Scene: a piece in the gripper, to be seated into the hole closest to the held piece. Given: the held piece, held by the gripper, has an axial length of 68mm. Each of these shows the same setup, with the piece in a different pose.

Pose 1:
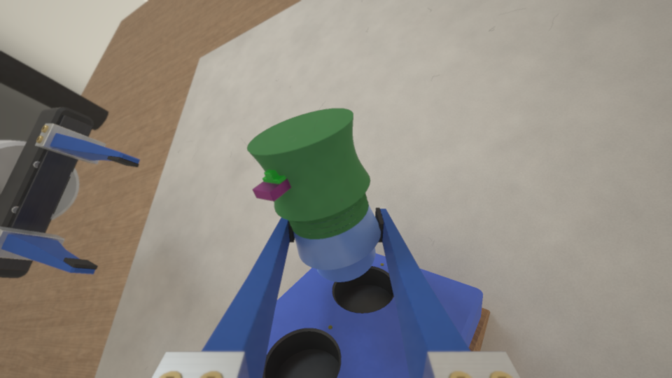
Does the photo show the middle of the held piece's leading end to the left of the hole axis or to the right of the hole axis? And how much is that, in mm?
left, 6.7 mm

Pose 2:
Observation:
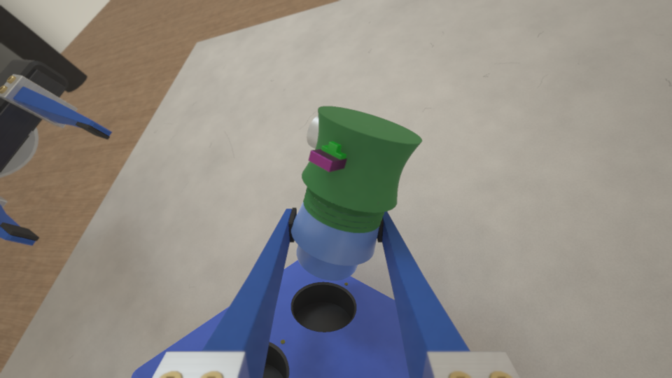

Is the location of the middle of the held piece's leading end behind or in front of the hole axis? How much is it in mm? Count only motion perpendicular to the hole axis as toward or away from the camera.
behind, 5.1 mm

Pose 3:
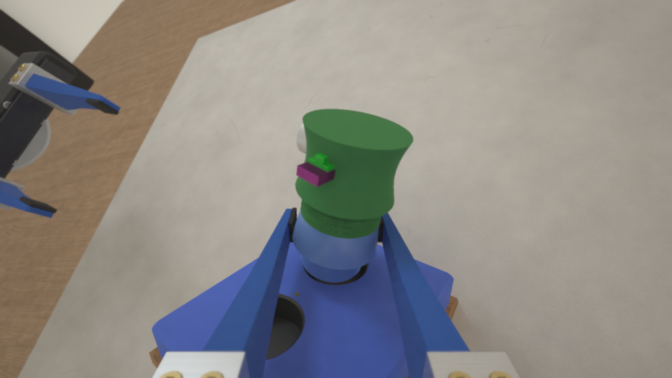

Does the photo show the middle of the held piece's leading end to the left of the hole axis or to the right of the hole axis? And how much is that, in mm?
left, 2.5 mm

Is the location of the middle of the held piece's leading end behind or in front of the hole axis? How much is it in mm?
in front, 3.3 mm

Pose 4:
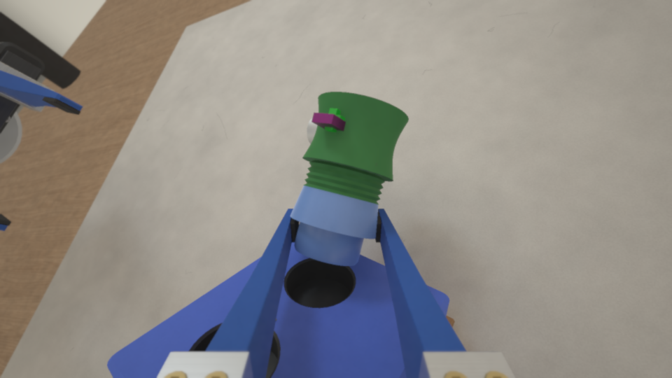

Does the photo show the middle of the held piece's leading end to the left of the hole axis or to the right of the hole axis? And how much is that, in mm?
right, 2.7 mm

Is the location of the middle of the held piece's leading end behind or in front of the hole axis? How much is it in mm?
behind, 4.3 mm

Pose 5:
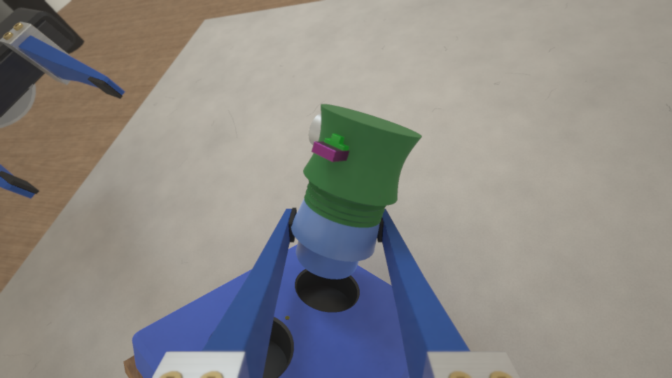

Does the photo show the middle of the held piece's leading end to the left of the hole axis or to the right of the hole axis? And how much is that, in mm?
left, 3.5 mm

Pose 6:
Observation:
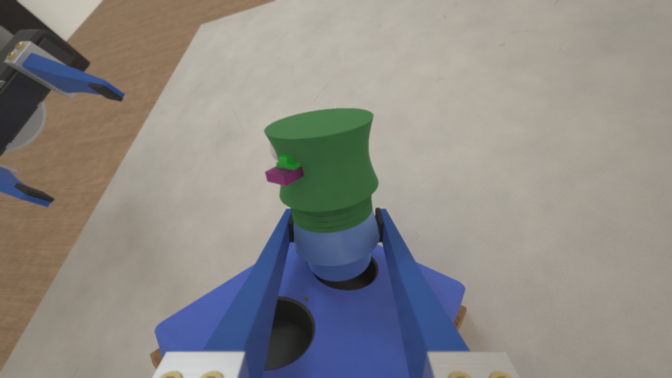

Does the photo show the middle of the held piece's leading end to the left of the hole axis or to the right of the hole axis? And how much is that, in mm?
left, 2.5 mm

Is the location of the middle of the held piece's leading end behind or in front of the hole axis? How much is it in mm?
in front, 0.3 mm

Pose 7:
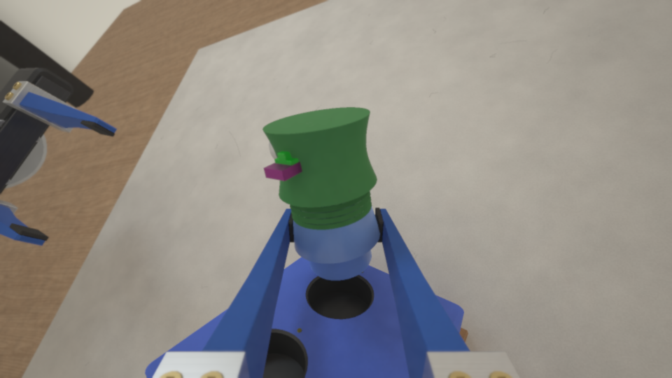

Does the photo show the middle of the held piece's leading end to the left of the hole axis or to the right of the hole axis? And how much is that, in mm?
right, 0.4 mm

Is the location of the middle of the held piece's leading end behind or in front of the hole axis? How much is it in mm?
behind, 6.4 mm

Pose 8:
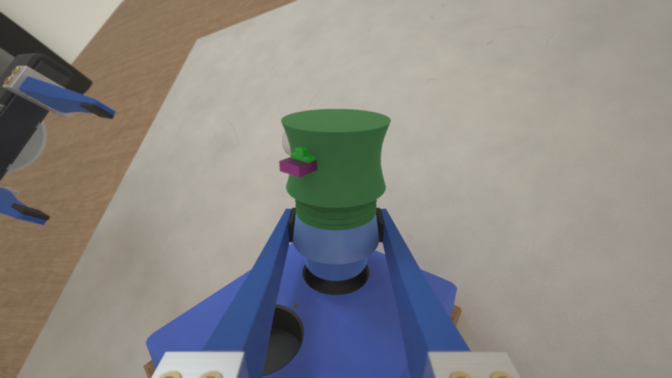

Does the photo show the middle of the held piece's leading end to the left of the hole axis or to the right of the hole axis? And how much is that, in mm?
0.0 mm

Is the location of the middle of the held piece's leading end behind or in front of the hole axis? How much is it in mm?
0.0 mm
